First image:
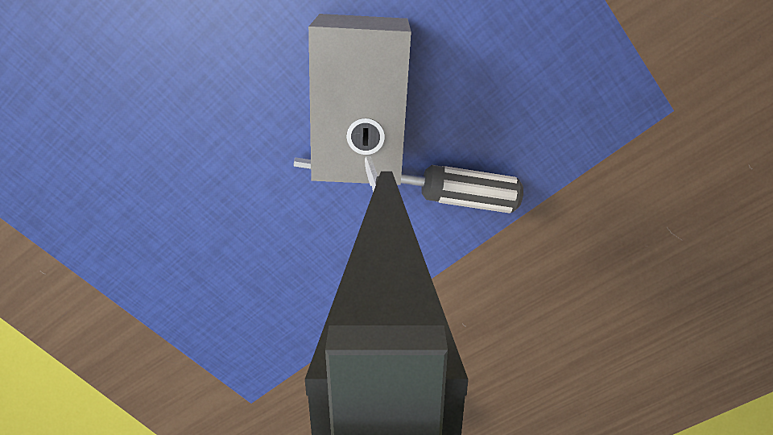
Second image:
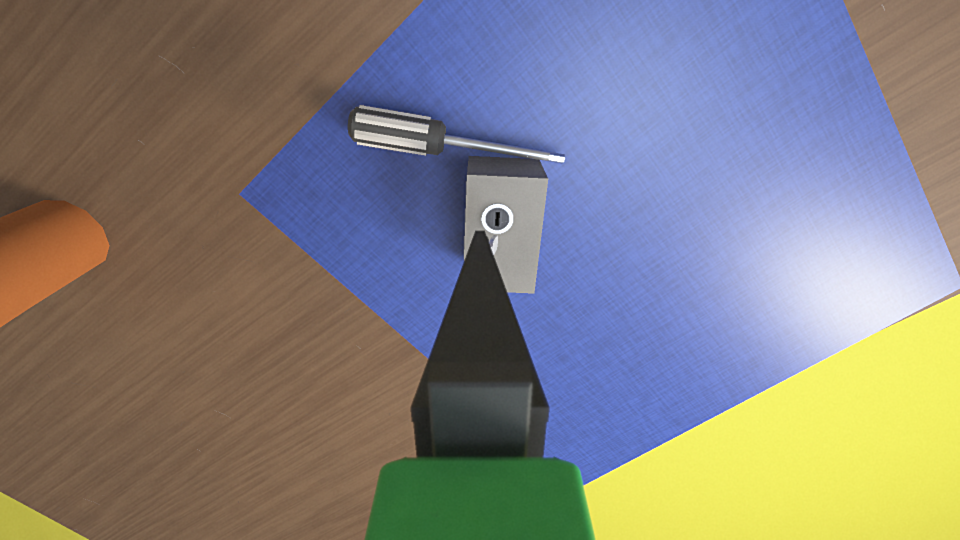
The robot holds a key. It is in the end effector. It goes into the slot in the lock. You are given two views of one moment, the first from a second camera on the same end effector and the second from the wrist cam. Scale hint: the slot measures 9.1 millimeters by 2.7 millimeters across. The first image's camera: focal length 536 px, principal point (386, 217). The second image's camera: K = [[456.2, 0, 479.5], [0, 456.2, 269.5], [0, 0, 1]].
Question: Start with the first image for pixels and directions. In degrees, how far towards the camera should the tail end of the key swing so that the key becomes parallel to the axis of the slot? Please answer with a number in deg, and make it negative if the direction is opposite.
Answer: 5
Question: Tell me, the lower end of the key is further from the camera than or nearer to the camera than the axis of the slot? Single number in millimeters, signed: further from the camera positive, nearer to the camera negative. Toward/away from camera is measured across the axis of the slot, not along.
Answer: 0.4
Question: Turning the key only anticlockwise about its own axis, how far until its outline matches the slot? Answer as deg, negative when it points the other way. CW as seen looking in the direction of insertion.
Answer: -3
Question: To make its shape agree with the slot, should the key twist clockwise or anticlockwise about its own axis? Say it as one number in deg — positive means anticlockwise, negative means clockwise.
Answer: -3
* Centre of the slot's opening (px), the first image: (365, 136)
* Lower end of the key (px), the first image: (367, 161)
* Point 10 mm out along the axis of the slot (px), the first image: (364, 143)
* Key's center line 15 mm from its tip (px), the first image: (372, 177)
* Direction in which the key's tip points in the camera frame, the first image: [-0.19, -0.55, 0.81]
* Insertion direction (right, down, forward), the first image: [0.00, -0.47, 0.88]
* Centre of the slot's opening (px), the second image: (497, 219)
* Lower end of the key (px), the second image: (496, 239)
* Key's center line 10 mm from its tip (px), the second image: (493, 245)
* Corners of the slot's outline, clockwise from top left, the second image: (495, 211), (500, 212), (499, 226), (494, 226)
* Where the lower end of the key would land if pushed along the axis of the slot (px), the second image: (494, 218)
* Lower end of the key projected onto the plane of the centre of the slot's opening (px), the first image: (369, 138)
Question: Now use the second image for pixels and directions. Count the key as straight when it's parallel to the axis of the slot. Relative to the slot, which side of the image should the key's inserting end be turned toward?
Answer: Left
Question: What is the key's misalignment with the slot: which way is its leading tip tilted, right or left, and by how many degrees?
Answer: Right, 10 degrees
